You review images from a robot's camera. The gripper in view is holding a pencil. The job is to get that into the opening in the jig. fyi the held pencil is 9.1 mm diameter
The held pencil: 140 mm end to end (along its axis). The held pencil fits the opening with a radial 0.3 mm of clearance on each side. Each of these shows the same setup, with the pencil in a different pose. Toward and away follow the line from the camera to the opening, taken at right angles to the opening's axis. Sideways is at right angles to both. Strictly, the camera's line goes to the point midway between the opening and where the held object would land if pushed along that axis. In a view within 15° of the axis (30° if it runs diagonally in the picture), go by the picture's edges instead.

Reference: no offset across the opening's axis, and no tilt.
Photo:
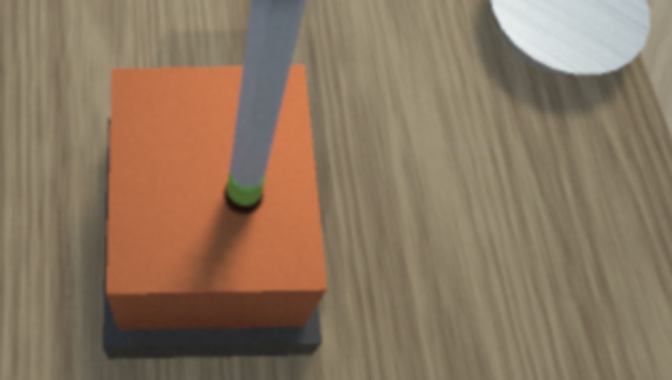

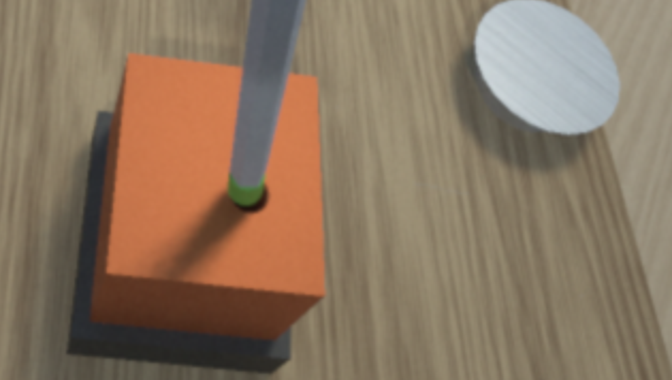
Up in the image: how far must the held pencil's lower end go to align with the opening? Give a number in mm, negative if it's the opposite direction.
0.6
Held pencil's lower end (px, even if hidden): (244, 188)
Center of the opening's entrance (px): (249, 193)
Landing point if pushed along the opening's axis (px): (240, 195)
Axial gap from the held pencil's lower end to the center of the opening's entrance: 5.4 mm

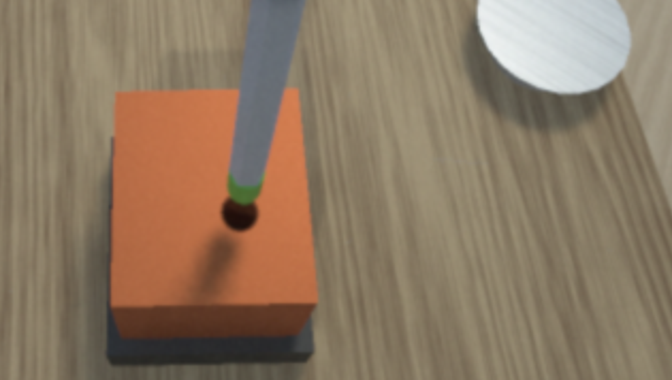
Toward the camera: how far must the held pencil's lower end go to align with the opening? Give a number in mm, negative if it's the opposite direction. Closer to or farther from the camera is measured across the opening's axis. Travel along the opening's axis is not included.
0.2
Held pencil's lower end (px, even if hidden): (244, 187)
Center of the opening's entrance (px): (239, 212)
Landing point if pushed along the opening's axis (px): (239, 211)
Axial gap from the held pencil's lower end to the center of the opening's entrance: 22.9 mm

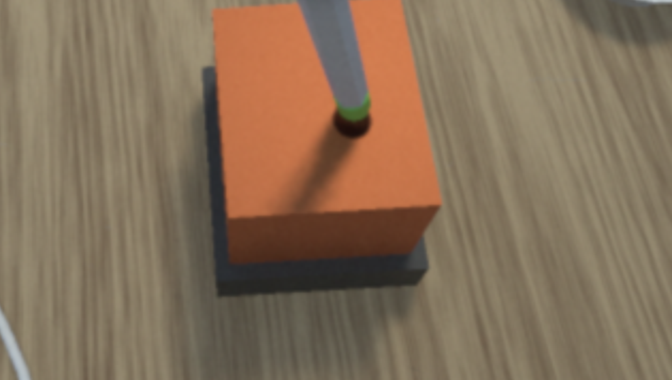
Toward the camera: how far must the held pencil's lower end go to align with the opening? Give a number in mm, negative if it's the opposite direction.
1.6
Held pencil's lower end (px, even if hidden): (353, 103)
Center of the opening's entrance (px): (351, 120)
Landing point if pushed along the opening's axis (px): (350, 114)
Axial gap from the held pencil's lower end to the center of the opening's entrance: 7.5 mm

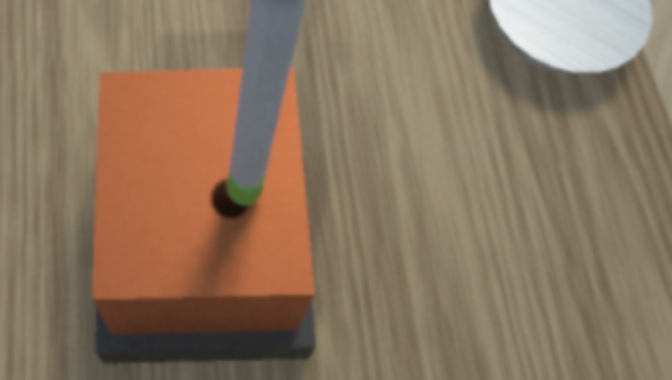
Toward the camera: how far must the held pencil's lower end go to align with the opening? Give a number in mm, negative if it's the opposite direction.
1.8
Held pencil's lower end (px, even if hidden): (244, 188)
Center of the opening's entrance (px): (230, 198)
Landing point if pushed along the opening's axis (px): (244, 193)
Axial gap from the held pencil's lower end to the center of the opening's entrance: 4.3 mm

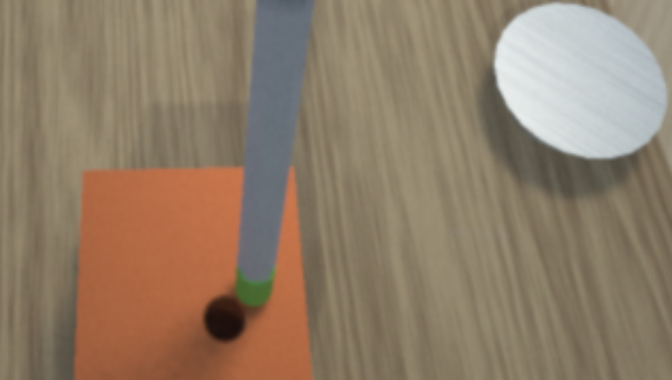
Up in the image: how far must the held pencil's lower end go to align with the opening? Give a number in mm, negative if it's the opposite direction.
-6.5
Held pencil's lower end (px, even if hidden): (253, 288)
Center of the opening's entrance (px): (225, 318)
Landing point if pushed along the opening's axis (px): (253, 289)
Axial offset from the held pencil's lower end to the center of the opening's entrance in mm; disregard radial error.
Unclear from nearly end-on: about 0 to 18 mm. A side view would help.

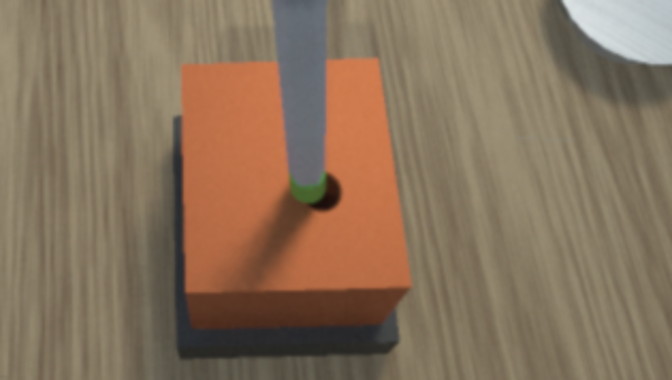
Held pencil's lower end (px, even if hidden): (307, 186)
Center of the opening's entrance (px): (321, 191)
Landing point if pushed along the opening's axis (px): (307, 188)
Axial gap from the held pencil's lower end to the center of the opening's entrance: 1.7 mm
